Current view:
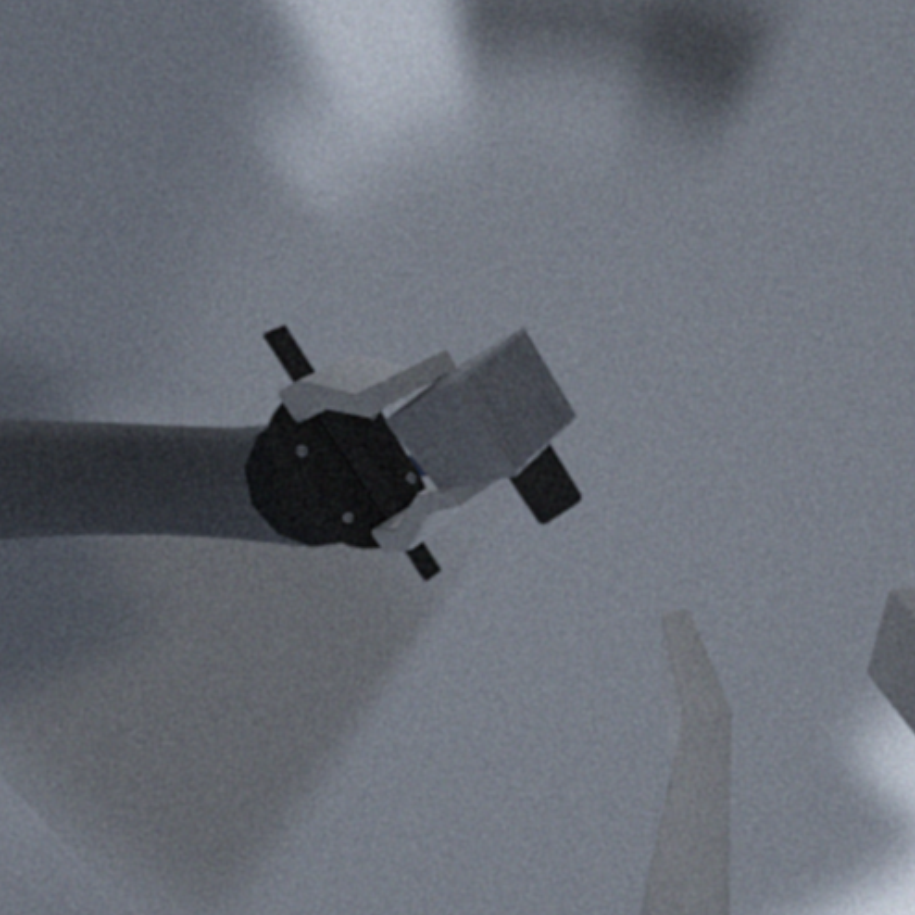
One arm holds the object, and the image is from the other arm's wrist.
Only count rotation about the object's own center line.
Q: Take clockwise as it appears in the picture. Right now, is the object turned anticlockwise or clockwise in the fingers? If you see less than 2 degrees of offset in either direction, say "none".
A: Anticlockwise

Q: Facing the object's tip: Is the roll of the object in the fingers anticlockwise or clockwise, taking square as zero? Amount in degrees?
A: 7.9 degrees anticlockwise

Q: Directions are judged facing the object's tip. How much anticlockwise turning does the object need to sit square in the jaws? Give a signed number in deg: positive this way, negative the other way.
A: -7.9
